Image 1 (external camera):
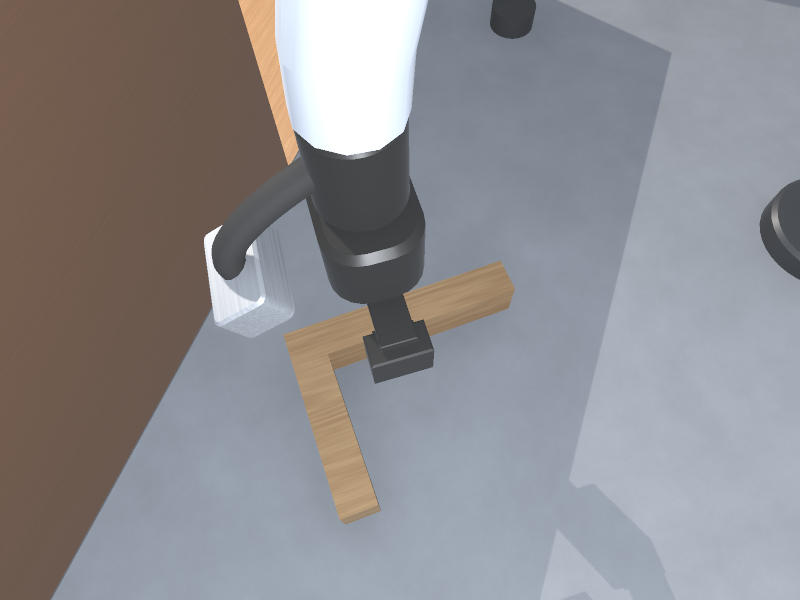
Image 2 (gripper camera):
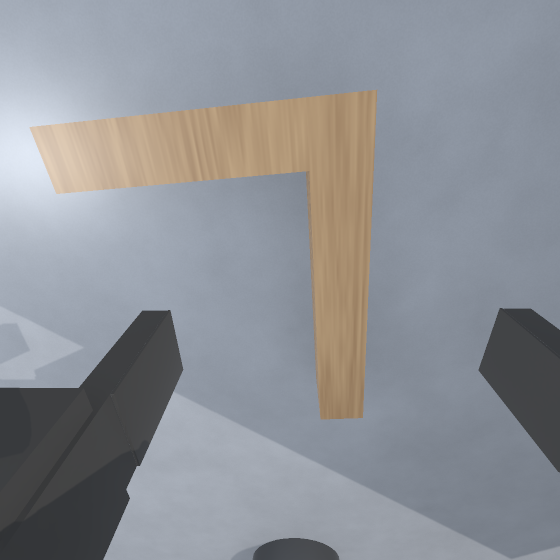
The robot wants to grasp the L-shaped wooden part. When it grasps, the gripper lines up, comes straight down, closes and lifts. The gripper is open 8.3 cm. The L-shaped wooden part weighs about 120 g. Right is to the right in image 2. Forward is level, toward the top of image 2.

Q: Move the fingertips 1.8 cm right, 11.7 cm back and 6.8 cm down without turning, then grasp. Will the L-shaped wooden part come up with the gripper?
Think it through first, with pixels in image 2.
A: Open fingertips: (267, 422) and (398, 423)
Their height above the table: 2.0 cm
Way in: clear.
Between the pads: nothing. They close 0.9 cm to the side of it.
Answer: No

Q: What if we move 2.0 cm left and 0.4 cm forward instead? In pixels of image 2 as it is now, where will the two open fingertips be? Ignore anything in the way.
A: (103, 328) and (414, 327)
